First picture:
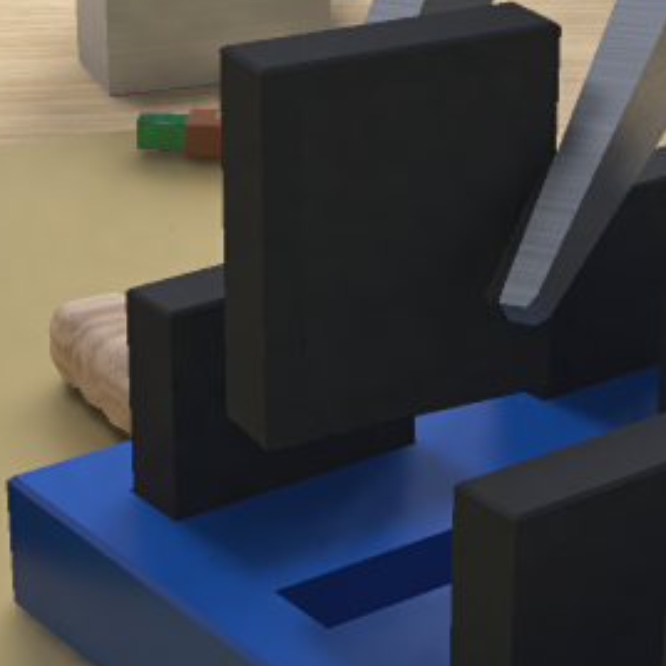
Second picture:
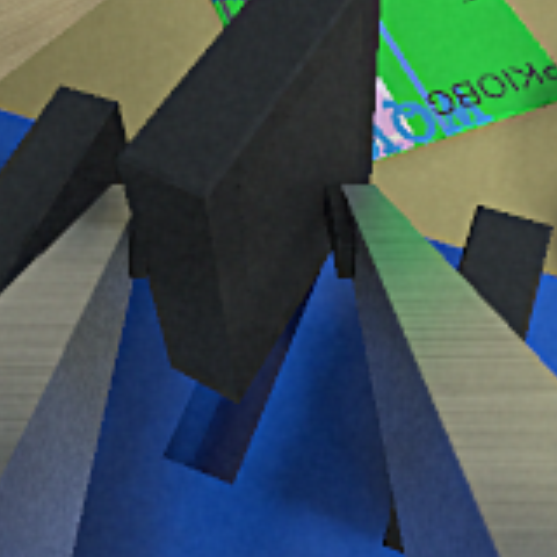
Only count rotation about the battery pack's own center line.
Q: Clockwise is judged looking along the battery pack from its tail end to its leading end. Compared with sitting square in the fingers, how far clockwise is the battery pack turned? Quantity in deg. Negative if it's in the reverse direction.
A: 31

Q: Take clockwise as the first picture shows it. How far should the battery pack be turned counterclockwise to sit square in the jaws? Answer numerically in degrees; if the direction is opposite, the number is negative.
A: 31

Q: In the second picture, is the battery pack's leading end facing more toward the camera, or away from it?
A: away
